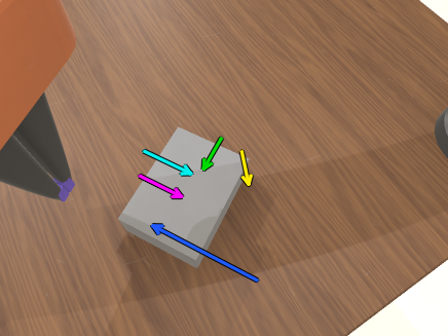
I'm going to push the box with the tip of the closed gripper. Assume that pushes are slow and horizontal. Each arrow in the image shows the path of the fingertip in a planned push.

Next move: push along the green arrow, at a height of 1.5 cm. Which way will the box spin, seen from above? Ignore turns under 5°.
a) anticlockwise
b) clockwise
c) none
c
